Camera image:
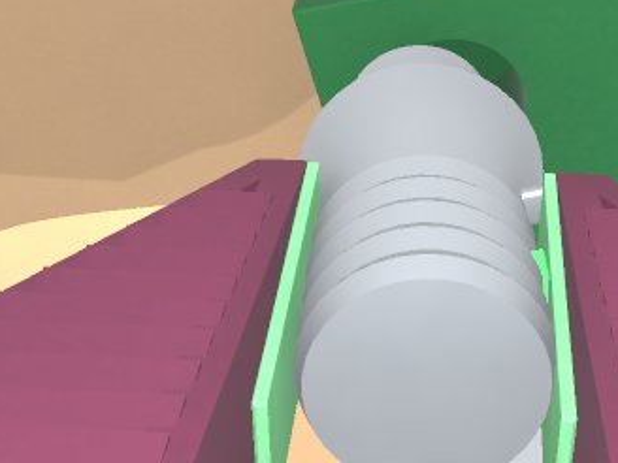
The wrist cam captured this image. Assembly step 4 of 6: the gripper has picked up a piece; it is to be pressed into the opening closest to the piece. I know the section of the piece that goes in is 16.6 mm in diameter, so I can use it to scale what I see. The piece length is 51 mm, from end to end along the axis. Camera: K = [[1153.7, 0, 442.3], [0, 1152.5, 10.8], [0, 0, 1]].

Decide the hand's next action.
Swing the piece's back end 3° left and 8° away from the camera, pivoting on its tip. Shift the piece 0.39 cm right. Then guide it straight in.
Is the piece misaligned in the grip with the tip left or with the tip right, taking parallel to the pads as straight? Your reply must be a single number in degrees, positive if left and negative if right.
3
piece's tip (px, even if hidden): [419, 109]
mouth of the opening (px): [453, 102]
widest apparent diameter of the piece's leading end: 136 px
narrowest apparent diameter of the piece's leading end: 124 px
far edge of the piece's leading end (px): [416, 171]
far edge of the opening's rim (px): [449, 162]
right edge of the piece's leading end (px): [487, 112]
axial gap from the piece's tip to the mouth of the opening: 0.18 cm
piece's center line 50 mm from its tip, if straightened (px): [390, 454]
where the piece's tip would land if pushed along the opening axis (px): [419, 101]
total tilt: 9°
